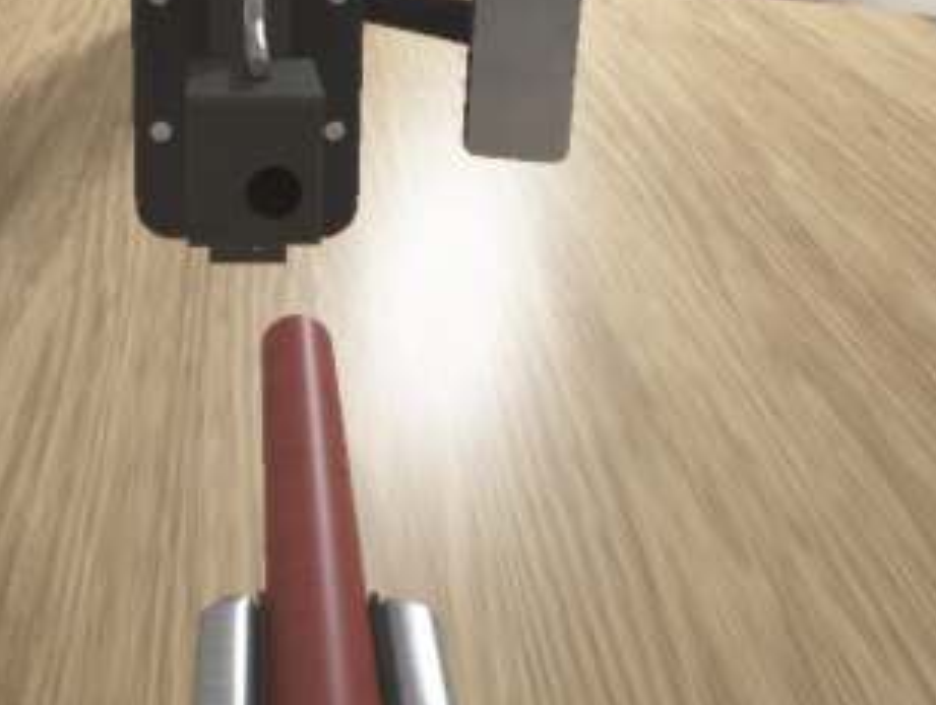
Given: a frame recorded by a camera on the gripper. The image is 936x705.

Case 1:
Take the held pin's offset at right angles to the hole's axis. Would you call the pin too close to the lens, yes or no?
Yes
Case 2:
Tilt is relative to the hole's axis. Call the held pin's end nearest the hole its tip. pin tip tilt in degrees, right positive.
2
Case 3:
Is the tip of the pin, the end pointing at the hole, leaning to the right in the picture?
Yes
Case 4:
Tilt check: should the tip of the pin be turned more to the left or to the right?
left
